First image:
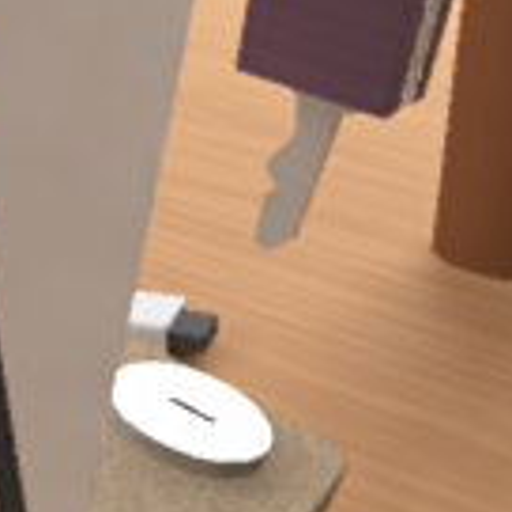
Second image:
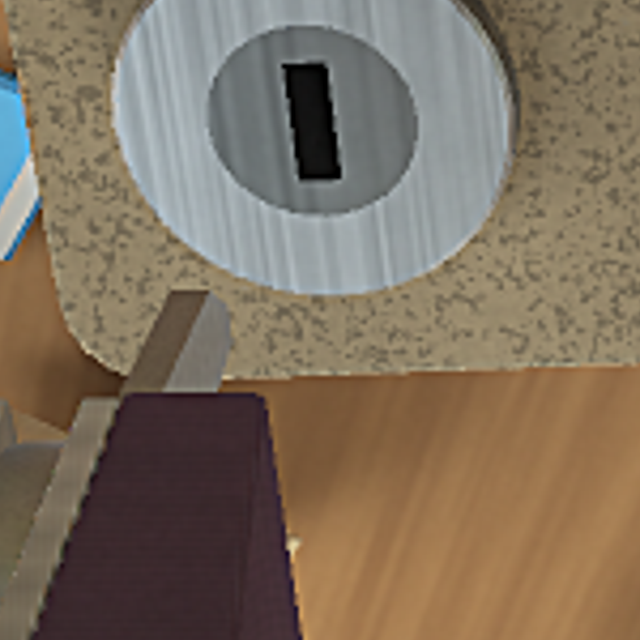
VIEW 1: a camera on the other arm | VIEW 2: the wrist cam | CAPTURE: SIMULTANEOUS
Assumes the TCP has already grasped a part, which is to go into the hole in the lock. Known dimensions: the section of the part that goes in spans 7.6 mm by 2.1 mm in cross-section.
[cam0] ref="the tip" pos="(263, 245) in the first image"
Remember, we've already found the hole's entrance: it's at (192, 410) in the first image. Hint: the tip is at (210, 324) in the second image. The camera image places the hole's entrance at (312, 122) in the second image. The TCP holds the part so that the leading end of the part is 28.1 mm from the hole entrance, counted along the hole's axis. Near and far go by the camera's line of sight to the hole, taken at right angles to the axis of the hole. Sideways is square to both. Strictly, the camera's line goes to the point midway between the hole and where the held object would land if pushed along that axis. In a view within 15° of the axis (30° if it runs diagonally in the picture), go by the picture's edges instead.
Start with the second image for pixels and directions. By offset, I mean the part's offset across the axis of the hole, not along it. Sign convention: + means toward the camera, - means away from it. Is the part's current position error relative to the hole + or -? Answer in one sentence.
The error is +.
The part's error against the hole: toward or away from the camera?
Toward
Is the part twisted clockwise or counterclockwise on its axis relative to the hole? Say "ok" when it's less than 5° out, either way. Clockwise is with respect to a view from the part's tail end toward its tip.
ok
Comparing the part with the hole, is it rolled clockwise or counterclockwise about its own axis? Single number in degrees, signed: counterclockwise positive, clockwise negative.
-2
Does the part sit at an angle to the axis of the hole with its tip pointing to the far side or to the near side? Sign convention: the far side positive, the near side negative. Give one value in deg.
-1
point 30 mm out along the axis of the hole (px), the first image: (262, 230)
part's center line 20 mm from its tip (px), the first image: (314, 110)
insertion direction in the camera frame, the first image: [-0.35, 0.76, 0.55]
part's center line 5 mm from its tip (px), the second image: (188, 372)
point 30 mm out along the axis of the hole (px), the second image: (204, 356)
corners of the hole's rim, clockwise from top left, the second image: (282, 63), (326, 61), (342, 179), (298, 181)
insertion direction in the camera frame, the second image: [0.00, -0.39, 0.92]
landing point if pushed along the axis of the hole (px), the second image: (311, 109)
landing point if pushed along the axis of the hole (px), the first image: (197, 413)
